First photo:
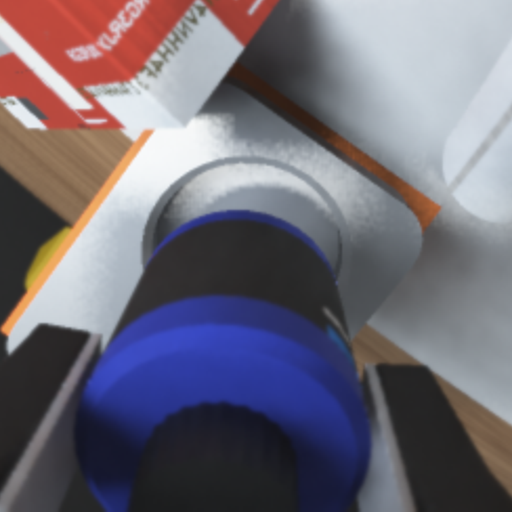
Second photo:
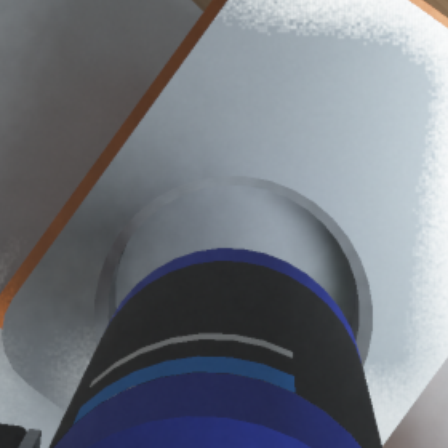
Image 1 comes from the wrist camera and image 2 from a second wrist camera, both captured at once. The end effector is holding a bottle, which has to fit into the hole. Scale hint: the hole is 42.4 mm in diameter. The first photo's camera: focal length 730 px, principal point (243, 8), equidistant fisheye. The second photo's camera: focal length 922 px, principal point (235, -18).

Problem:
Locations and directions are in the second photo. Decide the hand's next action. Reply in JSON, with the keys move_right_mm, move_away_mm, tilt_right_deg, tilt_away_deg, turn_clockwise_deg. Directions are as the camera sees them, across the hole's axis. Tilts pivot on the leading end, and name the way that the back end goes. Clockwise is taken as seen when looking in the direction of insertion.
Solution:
{"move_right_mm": -0.4, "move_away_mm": 0.1, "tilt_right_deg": 0, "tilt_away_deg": 0, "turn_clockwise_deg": 0}
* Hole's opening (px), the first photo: (246, 258)
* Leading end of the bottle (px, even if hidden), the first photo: (239, 299)
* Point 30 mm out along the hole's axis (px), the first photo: (240, 312)
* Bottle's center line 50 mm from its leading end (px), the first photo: (222, 445)
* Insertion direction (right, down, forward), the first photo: [0.04, 0.00, 1.00]
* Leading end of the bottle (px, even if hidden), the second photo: (229, 375)
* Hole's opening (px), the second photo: (232, 315)
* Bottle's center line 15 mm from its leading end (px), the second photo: (224, 426)
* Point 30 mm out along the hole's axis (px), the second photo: (224, 395)
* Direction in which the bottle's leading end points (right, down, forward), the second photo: [0.04, 0.00, 1.00]
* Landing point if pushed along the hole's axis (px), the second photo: (235, 315)
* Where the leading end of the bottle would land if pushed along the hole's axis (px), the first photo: (244, 258)
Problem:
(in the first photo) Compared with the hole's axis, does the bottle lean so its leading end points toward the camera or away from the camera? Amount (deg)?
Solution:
Away, 0.1 degrees
